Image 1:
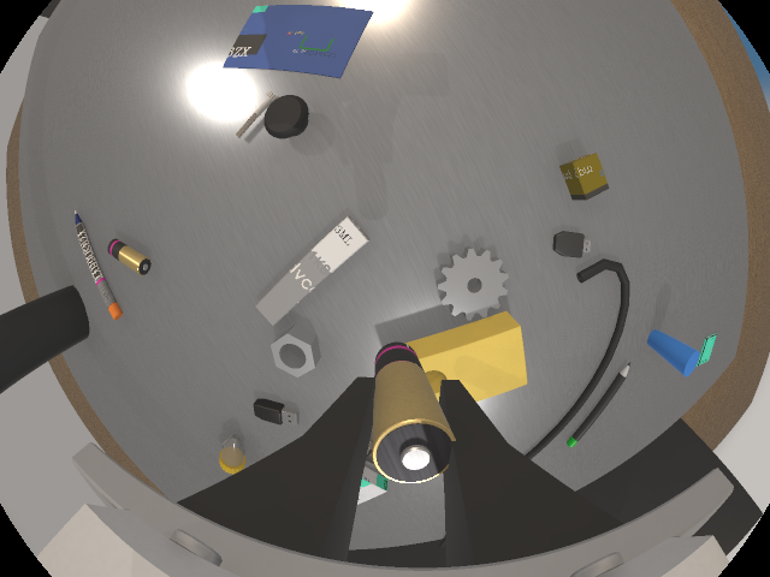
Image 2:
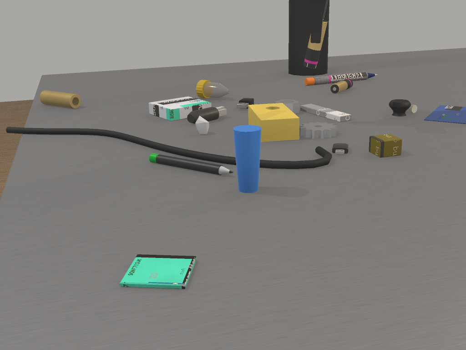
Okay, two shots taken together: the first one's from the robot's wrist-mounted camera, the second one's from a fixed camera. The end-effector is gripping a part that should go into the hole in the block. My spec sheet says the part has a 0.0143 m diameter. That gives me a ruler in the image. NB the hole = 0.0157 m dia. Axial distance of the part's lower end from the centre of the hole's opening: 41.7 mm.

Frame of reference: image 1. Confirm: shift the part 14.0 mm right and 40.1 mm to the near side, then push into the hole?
No. That move goes the wrong way. Swing the part's rear end 6.1 deg left and 12.0 deg to the far side, pivoting on its leading end. Shift the part 14.0 mm right and 40.1 mm to the far side. Then guide it straight in.
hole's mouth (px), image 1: [432, 382]
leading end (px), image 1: [396, 362]
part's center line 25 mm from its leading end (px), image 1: [402, 394]
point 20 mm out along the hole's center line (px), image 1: [436, 406]
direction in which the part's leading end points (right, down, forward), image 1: [-0.02, -0.06, 1.00]
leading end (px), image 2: [309, 66]
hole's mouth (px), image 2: [272, 108]
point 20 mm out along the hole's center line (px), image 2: [272, 89]
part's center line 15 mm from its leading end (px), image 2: [313, 53]
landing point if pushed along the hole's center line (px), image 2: [309, 104]
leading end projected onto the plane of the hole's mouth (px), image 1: [398, 316]
